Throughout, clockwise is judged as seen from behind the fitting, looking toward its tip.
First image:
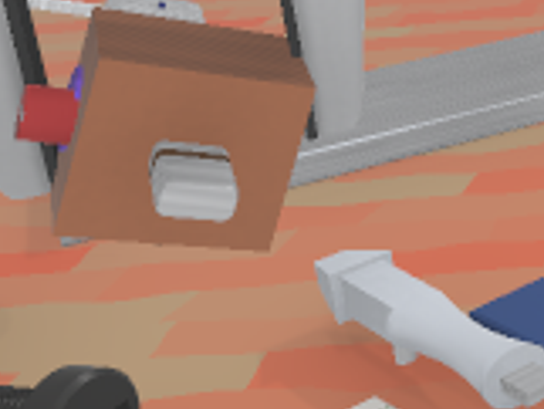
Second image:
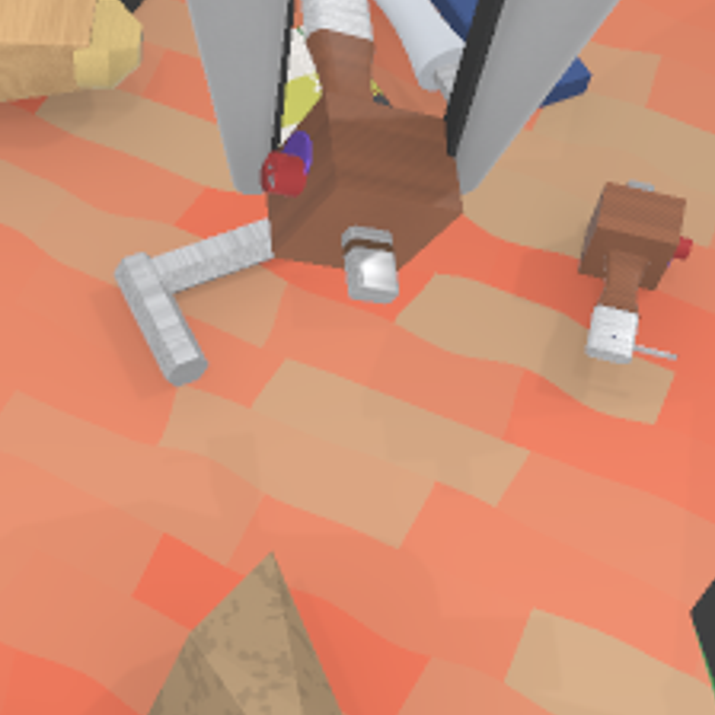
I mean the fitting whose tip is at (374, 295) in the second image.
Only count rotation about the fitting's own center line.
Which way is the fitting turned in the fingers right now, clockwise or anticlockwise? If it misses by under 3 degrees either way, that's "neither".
anticlockwise
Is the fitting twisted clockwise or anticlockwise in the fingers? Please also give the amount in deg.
anticlockwise, 24 degrees
